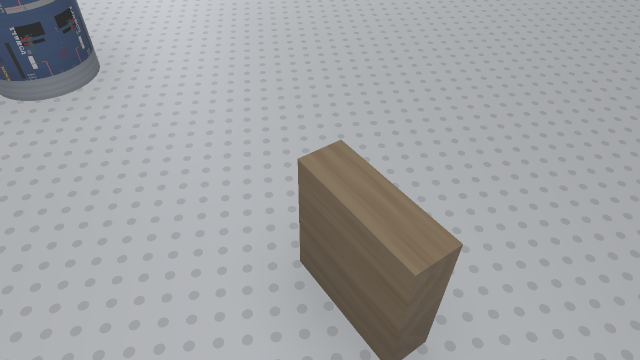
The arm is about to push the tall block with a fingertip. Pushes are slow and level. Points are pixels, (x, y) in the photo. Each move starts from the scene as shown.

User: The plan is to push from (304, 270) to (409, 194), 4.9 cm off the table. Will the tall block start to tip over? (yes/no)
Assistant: yes

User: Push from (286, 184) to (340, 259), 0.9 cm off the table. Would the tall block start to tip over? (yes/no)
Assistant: no

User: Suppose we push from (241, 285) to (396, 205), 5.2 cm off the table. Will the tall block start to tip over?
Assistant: Yes
